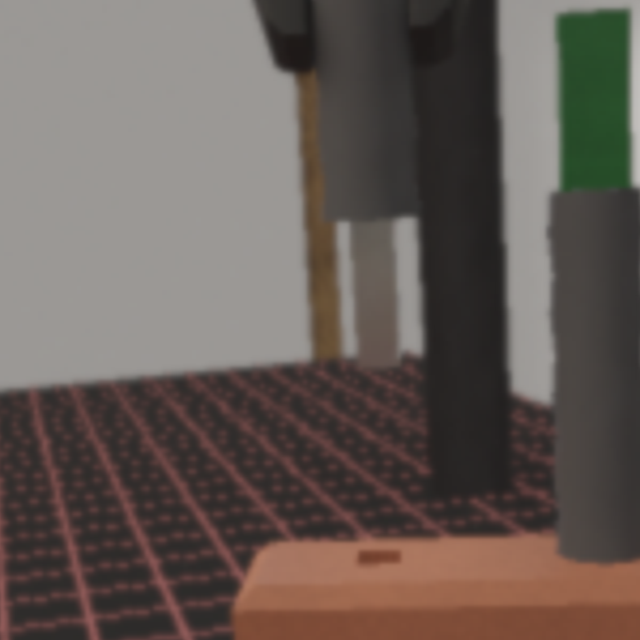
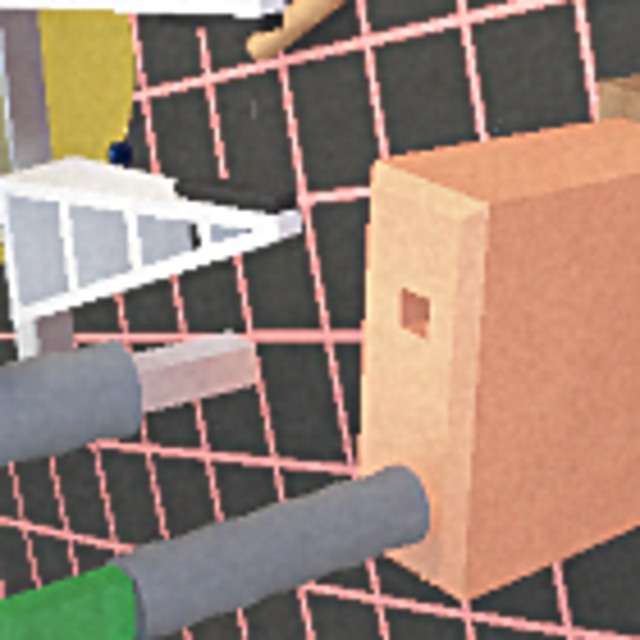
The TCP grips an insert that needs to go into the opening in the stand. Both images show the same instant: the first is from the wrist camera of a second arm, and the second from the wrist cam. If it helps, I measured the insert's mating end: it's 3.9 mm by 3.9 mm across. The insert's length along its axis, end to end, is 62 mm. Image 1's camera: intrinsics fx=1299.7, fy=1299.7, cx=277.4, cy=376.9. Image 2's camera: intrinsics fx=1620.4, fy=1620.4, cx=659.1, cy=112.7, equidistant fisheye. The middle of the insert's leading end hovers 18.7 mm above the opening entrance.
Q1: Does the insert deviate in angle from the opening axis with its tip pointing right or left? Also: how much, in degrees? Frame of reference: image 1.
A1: 0 degrees

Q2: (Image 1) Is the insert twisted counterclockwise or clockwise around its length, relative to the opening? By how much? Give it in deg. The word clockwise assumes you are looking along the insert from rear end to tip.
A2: Can't tell exactly from this view: somewhere between 10 degrees clockwise and 28 degrees counterclockwise. A closer look or another angle would help.

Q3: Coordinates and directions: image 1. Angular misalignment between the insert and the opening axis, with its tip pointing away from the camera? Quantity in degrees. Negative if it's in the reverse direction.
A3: 0

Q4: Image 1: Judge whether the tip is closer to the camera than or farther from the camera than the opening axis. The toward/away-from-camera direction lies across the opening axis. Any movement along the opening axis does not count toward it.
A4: closer

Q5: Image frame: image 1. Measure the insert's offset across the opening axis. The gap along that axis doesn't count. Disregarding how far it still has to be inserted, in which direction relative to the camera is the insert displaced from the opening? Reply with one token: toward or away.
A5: toward
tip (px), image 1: (379, 365)
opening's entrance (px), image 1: (379, 557)
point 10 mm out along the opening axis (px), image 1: (373, 454)
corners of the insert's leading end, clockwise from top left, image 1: (359, 362), (401, 360), (400, 367), (357, 369)
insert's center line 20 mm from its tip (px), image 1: (367, 141)
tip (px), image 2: (243, 357)
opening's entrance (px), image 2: (414, 313)
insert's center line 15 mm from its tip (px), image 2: (101, 392)
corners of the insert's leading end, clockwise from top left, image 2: (231, 330), (256, 344), (255, 384), (231, 369)
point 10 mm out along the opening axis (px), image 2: (332, 334)
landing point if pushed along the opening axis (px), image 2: (400, 316)
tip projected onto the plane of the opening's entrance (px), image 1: (389, 563)
